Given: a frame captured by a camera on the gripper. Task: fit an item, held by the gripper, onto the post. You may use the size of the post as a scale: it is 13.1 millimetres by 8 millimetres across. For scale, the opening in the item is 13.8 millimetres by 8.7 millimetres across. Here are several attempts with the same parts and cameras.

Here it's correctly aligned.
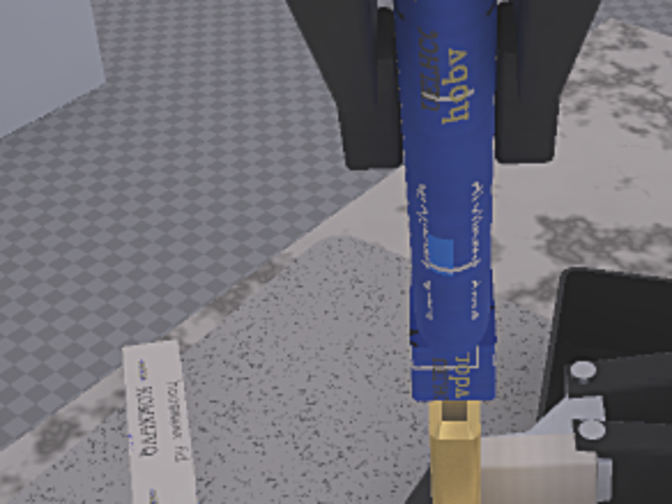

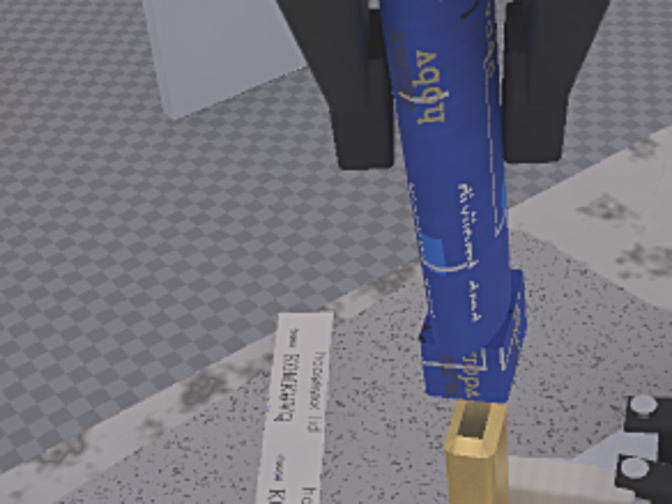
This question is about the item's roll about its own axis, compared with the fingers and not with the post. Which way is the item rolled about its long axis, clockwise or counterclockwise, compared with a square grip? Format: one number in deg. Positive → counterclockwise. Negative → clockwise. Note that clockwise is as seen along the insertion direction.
-14
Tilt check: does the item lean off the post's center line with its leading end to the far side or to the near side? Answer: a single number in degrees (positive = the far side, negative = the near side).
0
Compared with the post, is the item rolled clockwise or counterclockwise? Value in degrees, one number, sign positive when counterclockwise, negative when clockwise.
0
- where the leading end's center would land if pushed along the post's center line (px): (479, 402)

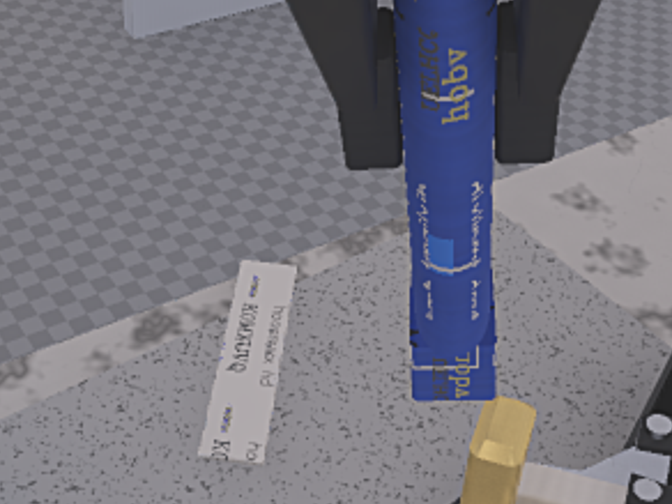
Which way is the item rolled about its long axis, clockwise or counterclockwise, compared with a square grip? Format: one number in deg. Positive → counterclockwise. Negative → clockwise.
0
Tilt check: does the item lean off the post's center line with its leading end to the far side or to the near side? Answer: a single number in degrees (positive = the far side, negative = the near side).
-1
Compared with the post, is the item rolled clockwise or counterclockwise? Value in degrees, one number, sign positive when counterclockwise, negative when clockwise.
16
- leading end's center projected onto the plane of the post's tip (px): (450, 376)

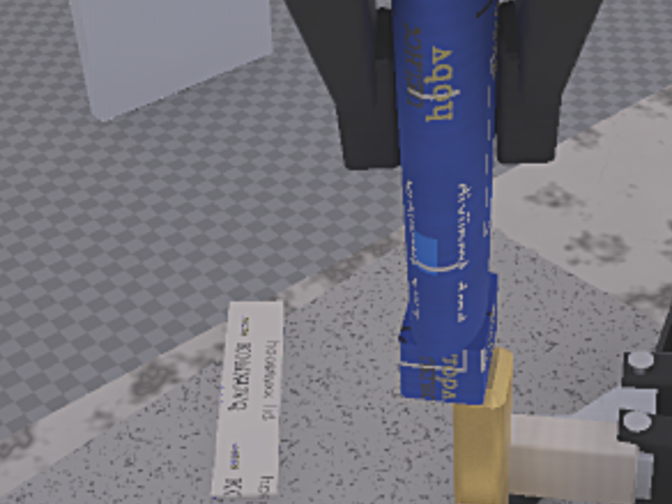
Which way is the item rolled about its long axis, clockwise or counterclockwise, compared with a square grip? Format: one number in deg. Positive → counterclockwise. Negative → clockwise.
-9
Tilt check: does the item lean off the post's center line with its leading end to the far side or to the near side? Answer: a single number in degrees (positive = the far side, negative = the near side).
0
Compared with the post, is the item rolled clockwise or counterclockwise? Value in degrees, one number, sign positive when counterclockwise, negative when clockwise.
1
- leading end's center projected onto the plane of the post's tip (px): (450, 363)

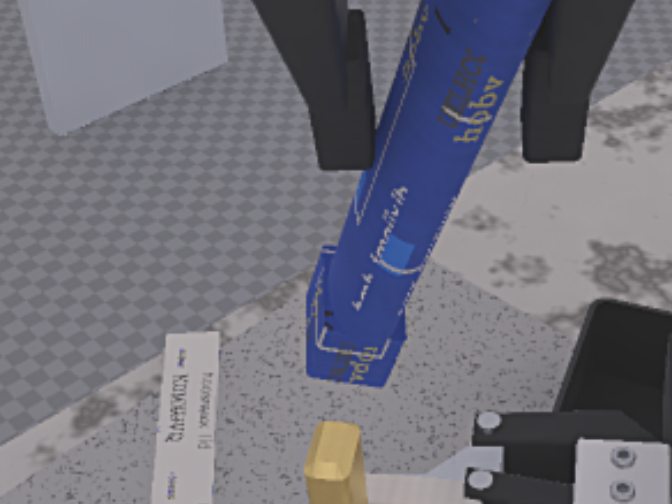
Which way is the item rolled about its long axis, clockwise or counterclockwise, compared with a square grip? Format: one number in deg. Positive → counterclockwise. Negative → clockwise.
5
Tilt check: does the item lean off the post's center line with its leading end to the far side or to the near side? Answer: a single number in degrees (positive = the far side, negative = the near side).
7
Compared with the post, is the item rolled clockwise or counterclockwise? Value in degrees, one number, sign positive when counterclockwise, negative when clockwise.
13
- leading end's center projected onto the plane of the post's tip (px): (356, 446)

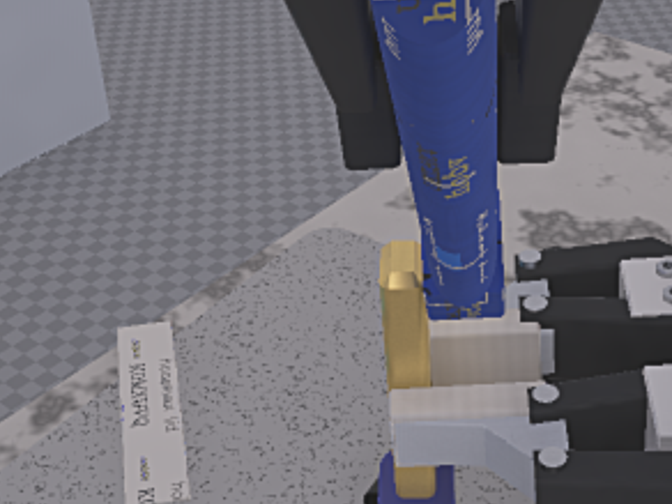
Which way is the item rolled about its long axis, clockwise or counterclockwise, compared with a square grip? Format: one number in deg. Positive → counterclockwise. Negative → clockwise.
1
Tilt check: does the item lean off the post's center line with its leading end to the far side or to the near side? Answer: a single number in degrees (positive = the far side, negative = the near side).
30
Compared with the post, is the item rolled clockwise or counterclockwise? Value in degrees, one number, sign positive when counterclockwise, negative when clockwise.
0
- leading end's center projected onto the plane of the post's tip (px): (464, 291)

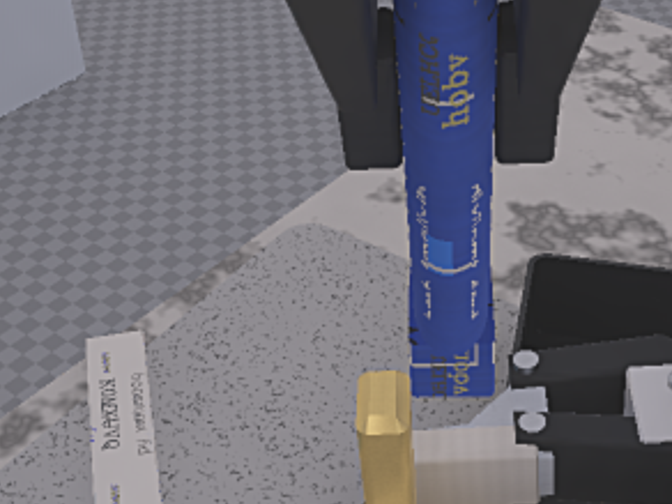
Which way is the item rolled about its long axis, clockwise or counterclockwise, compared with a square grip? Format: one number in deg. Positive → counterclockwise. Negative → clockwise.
0
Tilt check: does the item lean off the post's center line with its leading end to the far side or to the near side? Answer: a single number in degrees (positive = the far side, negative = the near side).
1
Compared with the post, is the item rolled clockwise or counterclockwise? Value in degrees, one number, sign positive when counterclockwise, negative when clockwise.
-1
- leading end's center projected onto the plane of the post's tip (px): (451, 362)
